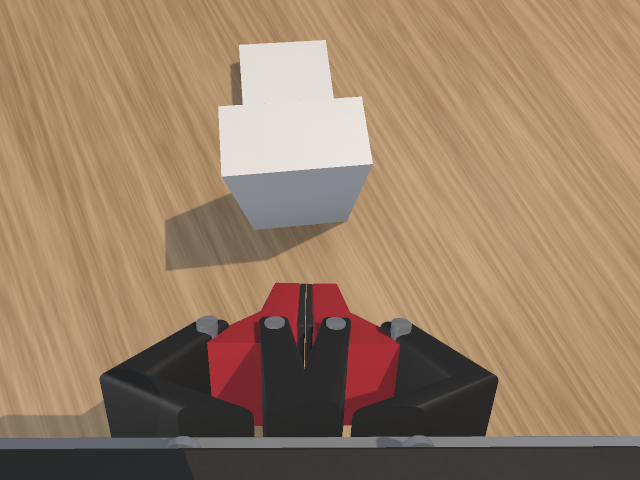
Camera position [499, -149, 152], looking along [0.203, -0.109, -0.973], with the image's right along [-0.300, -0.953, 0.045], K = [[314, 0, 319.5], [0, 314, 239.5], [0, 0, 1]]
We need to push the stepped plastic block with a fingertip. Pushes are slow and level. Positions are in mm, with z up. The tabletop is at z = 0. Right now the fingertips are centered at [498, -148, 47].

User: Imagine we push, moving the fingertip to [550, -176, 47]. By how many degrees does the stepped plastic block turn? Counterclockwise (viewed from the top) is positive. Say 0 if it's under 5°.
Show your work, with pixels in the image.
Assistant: The push goes from [305, 315] to [336, 154].
In the image, it goes mostly up.
The center of mass is at [294, 149]. Projected to the push's height, it's at [291, 116].
The push's line passes right of the center of mass.
Pushing up, right of the center of mass, turns it counterclockwise.
Answer: 10
